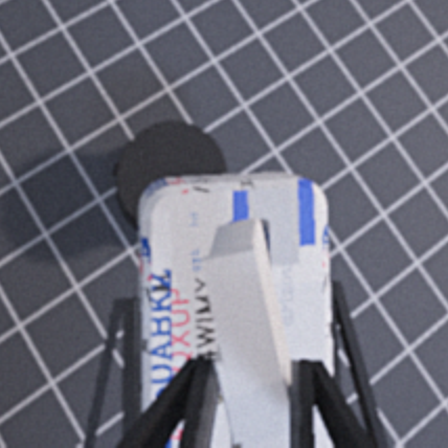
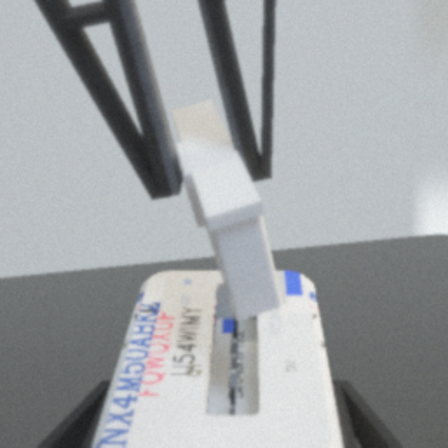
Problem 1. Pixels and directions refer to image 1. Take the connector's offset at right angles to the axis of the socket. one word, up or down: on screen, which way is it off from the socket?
up
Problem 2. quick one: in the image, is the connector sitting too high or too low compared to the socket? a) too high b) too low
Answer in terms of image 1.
a
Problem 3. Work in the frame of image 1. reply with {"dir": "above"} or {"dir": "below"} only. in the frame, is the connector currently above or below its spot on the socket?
{"dir": "above"}
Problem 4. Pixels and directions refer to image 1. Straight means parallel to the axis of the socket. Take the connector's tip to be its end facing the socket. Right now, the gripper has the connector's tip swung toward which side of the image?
Right
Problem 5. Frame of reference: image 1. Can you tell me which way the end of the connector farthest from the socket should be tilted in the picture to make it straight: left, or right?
Right
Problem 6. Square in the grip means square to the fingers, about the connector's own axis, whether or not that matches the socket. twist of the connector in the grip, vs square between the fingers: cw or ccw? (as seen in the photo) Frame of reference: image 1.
ccw
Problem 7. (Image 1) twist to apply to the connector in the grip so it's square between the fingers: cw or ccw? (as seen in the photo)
cw
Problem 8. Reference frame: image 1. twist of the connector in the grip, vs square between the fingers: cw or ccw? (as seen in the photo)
ccw
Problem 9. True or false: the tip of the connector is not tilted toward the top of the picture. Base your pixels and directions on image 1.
False
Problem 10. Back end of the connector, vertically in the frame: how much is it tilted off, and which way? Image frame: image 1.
10°, down
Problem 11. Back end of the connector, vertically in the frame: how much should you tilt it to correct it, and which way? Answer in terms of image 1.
10°, up
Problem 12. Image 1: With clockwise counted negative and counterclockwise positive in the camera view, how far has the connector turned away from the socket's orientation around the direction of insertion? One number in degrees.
+12°
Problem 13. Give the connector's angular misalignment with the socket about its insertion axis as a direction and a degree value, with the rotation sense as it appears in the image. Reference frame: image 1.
anticlockwise 12 deg
